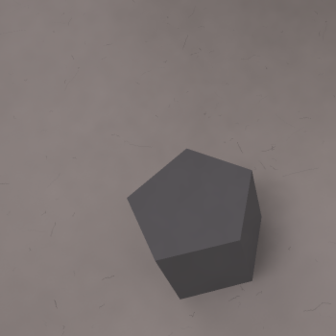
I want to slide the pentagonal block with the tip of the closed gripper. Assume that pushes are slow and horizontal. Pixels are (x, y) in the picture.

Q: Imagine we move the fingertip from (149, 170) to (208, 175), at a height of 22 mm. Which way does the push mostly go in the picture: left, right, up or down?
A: right

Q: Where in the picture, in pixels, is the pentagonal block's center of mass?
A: (202, 224)

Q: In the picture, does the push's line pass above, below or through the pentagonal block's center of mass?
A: Above it

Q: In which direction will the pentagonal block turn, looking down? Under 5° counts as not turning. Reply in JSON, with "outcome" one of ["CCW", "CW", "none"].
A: {"outcome": "CW"}
